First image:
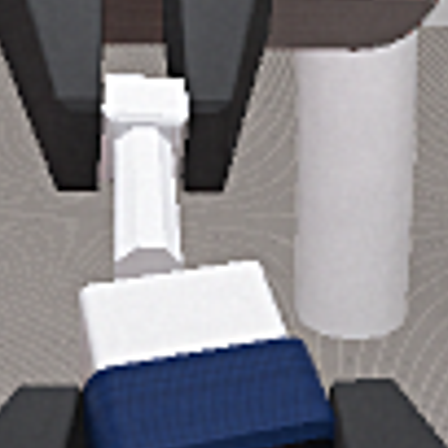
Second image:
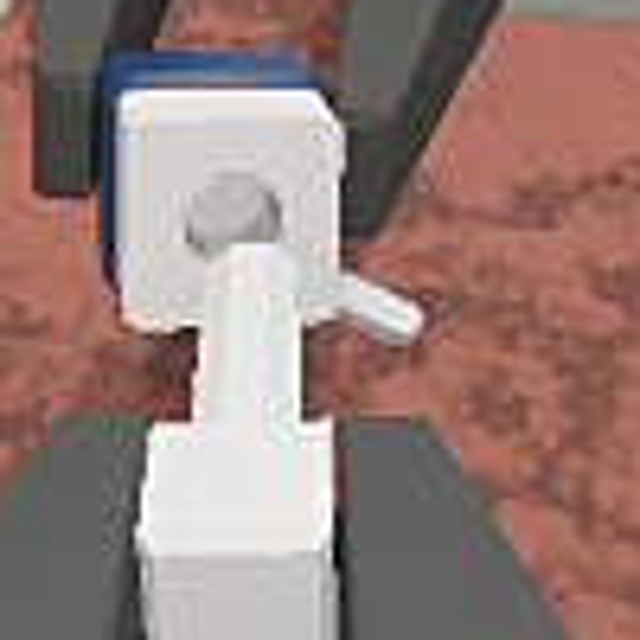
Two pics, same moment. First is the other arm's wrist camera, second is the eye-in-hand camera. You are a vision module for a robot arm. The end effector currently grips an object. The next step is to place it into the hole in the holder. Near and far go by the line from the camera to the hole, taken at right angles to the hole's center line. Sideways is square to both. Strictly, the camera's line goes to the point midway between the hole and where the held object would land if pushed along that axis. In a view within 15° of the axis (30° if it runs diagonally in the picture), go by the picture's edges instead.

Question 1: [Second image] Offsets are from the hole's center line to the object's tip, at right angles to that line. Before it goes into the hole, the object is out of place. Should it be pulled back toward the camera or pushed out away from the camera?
Pulled back

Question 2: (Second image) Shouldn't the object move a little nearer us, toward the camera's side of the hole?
Yes

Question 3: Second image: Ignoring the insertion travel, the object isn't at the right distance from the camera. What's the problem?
It's too far from the camera.

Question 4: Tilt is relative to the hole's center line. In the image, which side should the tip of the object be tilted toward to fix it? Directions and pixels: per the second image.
Left

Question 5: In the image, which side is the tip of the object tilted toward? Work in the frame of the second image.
Right

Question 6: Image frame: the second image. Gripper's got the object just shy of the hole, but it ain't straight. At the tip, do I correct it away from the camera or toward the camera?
Away
